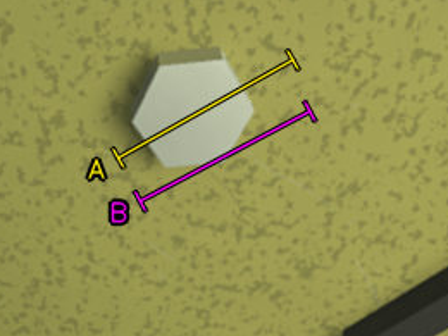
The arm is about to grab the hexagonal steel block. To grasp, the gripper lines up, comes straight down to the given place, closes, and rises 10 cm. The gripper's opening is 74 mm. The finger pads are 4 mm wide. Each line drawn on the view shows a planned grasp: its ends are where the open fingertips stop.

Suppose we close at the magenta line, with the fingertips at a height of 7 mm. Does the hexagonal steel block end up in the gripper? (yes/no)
no
